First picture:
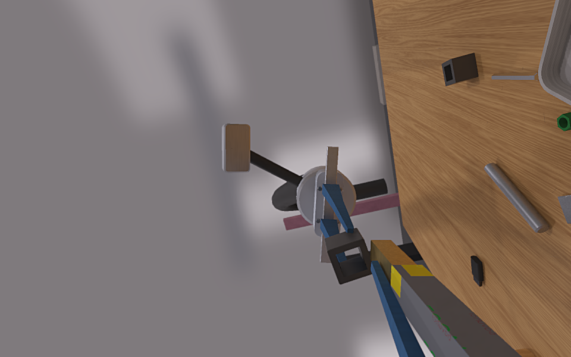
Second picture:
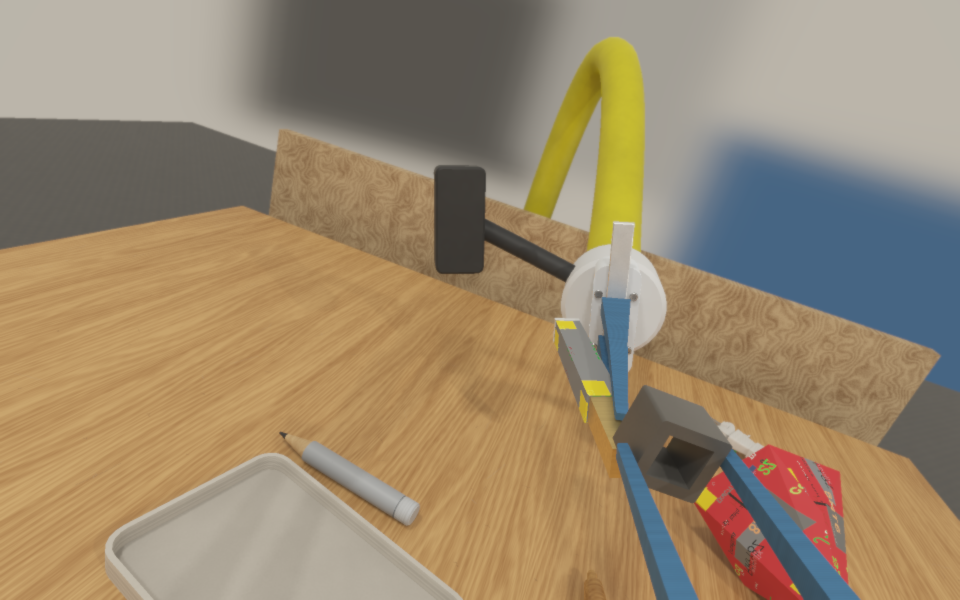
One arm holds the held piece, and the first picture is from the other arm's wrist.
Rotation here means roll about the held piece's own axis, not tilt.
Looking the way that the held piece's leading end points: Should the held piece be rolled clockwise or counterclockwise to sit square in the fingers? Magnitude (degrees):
Counterclockwise, 23 degrees
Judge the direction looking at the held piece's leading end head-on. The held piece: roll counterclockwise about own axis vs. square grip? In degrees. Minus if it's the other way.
23
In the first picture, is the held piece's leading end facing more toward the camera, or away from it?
Toward
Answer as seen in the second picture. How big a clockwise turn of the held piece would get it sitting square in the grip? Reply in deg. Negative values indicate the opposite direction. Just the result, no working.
-23
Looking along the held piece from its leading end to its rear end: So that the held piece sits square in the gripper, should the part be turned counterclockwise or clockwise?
Clockwise
